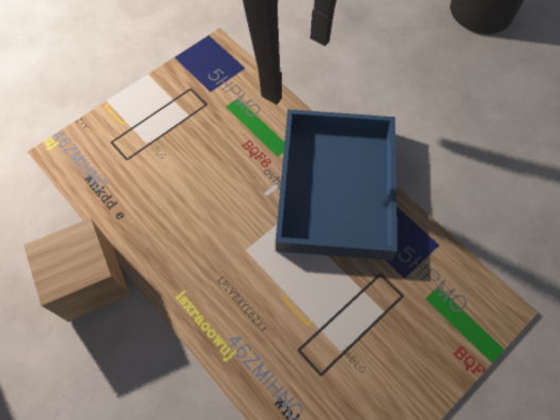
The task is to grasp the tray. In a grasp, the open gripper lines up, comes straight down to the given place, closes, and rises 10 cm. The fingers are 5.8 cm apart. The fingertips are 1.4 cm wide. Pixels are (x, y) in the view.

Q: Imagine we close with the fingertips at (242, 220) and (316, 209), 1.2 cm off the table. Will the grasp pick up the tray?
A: Yes
